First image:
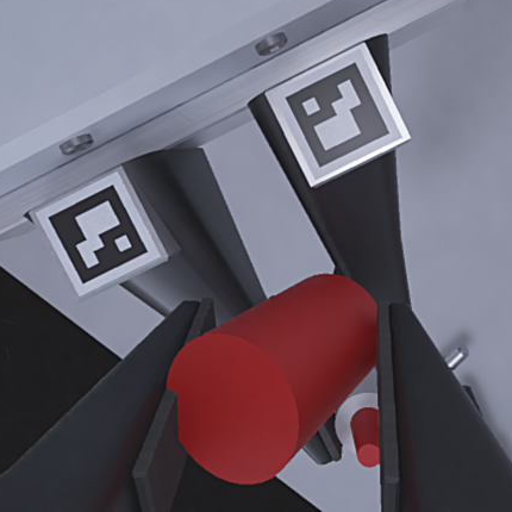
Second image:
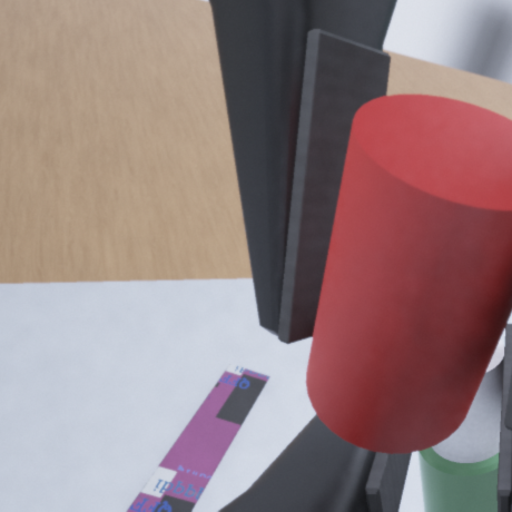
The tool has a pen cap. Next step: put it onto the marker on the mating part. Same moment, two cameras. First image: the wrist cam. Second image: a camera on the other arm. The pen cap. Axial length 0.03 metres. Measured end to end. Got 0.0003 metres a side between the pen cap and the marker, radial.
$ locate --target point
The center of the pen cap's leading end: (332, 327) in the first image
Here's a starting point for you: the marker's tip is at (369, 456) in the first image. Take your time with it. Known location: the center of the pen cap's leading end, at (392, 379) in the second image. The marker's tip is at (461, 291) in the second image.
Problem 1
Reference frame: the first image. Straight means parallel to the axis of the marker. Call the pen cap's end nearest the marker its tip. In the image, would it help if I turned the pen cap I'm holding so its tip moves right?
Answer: No

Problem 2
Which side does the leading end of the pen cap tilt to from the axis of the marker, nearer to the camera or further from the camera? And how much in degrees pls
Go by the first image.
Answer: 2° nearer

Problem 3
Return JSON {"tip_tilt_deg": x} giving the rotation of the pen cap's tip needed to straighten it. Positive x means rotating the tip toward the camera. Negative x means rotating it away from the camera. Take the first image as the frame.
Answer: {"tip_tilt_deg": -2}

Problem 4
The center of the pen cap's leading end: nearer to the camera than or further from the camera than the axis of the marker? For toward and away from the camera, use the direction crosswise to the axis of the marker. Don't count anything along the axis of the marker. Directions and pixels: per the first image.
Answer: Nearer

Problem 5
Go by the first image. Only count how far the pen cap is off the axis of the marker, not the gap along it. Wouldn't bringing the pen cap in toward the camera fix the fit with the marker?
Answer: No
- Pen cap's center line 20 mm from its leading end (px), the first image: (272, 375)
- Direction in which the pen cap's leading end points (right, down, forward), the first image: [0.39, -0.11, 0.91]
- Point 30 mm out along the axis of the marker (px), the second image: (450, 95)
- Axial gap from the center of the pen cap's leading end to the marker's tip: 3.3 mm
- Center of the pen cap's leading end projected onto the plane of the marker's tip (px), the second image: (395, 403)
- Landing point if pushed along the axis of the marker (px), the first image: (333, 321)

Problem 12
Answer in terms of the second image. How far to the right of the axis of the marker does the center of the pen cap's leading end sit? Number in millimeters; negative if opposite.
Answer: -9.8

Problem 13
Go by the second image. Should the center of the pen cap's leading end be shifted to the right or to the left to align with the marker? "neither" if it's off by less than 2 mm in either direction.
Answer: Right
